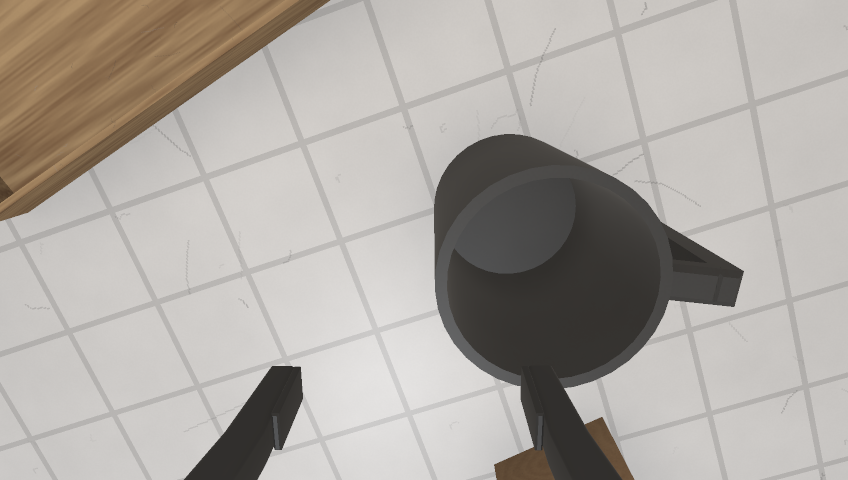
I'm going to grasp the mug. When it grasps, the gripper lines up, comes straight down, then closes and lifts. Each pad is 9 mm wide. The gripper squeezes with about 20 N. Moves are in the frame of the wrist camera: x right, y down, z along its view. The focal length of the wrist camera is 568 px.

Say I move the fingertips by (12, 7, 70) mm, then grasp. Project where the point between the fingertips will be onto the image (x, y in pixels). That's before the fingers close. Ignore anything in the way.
(446, 355)

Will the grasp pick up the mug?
No.

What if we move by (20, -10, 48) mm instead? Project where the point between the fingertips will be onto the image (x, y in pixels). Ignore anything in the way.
(473, 316)

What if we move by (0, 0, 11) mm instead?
(412, 371)

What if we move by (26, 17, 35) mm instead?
(496, 407)

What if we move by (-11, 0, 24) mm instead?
(376, 361)

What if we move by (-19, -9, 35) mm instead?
(353, 326)

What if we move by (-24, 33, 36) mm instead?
(339, 455)

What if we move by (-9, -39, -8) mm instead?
(371, 231)

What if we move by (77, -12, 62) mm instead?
(625, 308)
